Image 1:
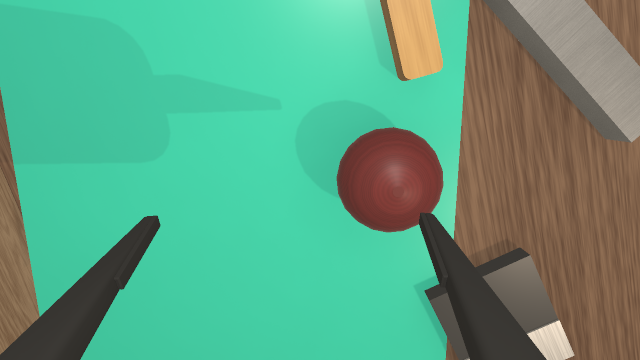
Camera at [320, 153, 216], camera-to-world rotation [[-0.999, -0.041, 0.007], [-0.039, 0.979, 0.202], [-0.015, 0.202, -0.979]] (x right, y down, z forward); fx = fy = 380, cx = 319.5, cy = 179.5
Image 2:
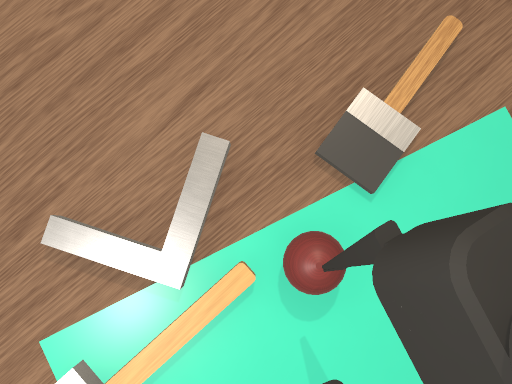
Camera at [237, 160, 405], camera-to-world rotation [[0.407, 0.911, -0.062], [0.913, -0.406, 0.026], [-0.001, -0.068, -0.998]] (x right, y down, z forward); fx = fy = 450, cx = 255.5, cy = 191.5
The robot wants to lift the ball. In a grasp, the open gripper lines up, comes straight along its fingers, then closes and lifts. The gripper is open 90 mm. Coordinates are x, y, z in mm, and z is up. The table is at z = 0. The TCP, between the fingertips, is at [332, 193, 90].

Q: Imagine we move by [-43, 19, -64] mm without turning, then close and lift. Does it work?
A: No.
